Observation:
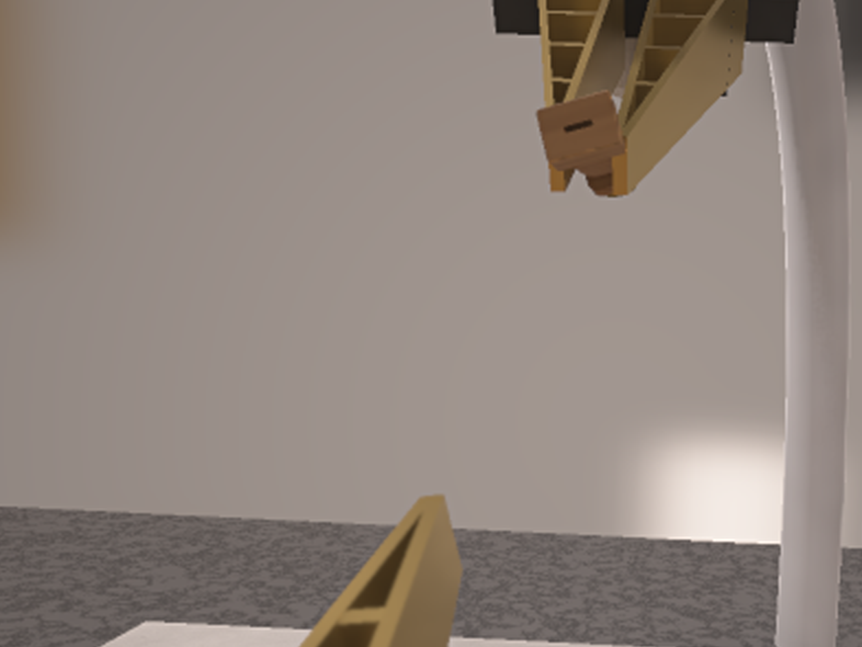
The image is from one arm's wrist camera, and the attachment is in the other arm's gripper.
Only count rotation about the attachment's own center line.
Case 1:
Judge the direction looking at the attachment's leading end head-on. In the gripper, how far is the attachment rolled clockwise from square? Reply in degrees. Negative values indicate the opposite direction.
-17.5

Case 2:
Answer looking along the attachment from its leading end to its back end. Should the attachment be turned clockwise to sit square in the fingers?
Yes

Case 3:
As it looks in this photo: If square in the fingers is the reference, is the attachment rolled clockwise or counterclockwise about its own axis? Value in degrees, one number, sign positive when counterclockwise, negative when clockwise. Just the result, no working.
17.5

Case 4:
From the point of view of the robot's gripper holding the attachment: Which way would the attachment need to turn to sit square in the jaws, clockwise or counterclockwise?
Counterclockwise
